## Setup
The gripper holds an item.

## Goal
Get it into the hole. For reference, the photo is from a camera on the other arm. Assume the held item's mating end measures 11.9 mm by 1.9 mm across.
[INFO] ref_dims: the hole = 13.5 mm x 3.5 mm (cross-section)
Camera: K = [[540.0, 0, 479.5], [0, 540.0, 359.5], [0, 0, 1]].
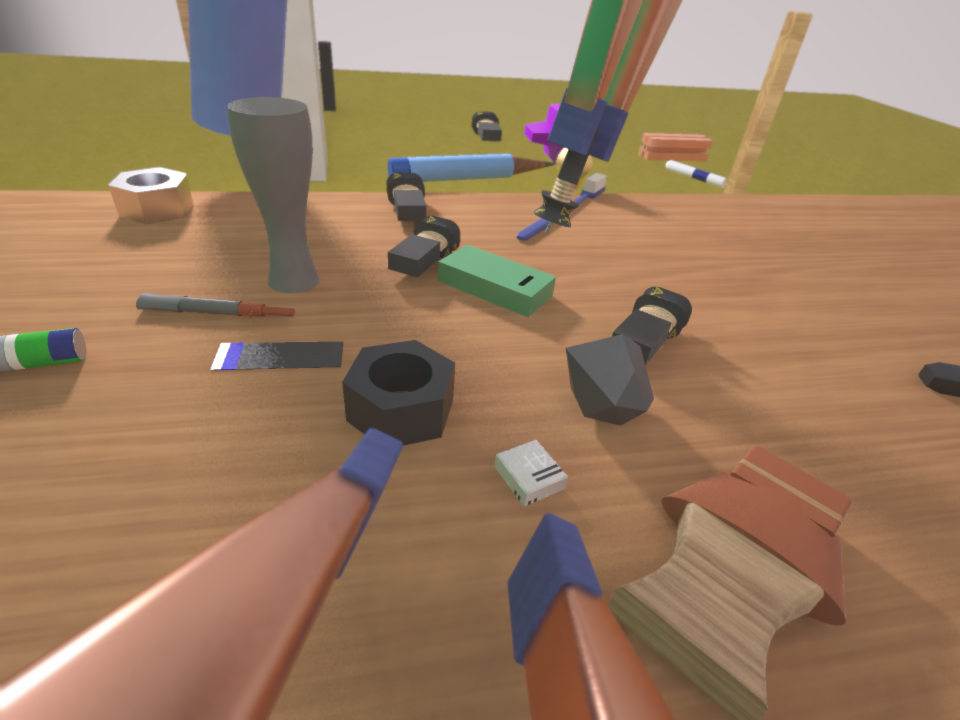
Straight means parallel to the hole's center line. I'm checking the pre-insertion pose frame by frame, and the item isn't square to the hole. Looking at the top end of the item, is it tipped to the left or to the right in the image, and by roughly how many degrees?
To the right, about 12.2°
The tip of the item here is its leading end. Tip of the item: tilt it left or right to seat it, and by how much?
Right by 12.2°
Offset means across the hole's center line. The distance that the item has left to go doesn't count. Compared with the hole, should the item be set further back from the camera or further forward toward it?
Further forward
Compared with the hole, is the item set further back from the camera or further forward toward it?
Further back
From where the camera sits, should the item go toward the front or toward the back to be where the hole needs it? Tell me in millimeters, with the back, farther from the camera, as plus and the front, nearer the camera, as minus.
-17 mm
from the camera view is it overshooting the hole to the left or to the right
to the right
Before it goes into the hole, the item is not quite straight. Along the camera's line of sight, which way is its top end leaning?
Away from the camera
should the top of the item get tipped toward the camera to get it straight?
yes
